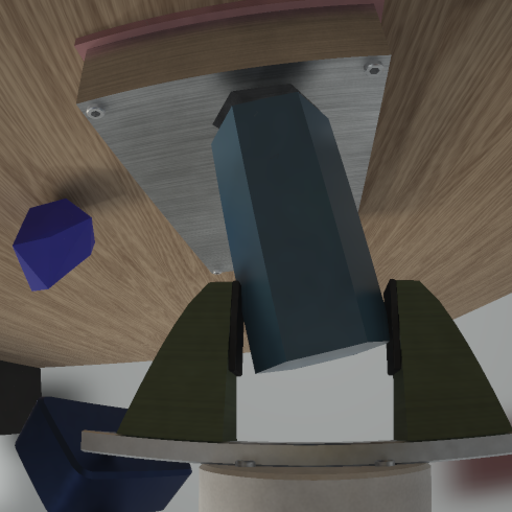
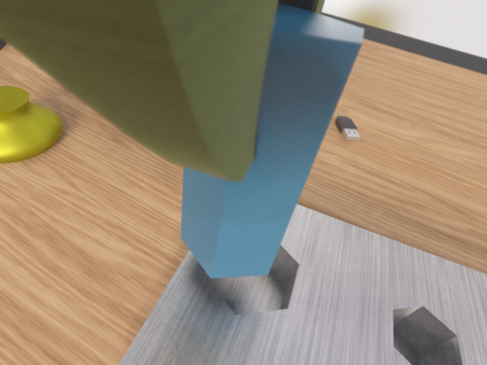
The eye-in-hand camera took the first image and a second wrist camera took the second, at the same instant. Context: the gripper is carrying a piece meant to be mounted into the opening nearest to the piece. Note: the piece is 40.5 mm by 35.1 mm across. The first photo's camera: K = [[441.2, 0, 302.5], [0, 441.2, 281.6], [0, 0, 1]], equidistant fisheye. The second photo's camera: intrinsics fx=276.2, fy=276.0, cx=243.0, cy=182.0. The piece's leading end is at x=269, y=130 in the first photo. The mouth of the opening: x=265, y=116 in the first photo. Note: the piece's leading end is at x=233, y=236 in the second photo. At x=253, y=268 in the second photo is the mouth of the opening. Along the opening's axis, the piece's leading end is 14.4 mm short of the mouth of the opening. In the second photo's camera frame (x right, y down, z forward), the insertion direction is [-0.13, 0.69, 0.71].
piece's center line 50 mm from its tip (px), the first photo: x=303, y=269
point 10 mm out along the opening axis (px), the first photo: x=268, y=138
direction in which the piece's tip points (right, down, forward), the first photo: [-0.23, -0.94, 0.25]
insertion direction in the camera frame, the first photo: [-0.12, -0.96, 0.25]
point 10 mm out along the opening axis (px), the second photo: x=257, y=256
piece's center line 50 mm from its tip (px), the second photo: x=259, y=123
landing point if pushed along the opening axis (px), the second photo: x=229, y=255
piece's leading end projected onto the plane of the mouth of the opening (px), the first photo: x=266, y=97
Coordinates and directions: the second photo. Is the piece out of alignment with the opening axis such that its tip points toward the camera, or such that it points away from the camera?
toward
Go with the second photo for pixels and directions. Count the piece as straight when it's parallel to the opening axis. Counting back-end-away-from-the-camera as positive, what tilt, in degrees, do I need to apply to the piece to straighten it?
-6 degrees
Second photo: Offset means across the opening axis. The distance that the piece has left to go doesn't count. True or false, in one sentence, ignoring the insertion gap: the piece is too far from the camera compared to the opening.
True, it is too far from the camera.
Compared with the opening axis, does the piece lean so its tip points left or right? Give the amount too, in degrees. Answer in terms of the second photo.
left, 1 degree
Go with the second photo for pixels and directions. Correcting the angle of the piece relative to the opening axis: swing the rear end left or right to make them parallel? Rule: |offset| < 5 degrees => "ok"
ok
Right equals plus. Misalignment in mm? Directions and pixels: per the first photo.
0.9 mm
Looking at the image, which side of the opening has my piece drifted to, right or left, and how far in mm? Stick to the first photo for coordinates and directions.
Right, 0.9 mm
